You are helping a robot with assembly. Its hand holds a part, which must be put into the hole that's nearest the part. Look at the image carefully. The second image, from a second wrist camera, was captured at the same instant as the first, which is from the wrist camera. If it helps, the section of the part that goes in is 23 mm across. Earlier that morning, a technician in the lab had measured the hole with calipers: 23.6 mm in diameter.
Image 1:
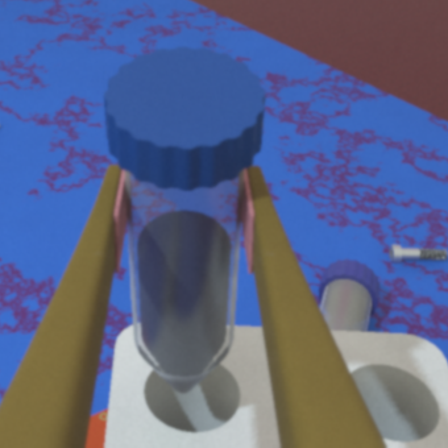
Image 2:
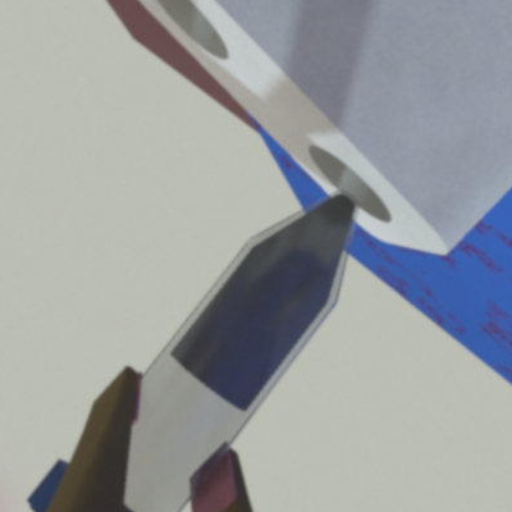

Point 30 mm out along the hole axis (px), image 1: [200, 295]
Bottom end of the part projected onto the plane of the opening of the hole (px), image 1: [182, 388]
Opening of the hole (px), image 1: [192, 391]
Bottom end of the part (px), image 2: [348, 198]
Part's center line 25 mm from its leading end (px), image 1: [183, 319]
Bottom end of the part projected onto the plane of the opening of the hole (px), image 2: [354, 191]
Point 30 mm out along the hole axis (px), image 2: [251, 286]
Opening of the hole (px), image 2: [349, 184]

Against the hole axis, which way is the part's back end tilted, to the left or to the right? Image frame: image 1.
Left

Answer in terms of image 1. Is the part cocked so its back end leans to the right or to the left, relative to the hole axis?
Left

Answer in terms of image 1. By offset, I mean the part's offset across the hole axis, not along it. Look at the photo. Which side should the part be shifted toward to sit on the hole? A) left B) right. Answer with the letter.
B

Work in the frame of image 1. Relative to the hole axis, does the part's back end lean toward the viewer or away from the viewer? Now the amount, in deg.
12 degrees toward

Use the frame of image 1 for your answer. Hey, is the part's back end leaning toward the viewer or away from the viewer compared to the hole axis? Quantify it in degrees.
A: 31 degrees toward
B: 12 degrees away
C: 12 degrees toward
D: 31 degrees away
C
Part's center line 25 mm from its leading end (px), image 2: [279, 288]
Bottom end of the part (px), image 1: [183, 382]

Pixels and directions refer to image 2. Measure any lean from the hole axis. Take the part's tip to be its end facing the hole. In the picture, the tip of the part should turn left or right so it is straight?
right

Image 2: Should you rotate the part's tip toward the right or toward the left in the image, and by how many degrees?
Toward the right, 6°
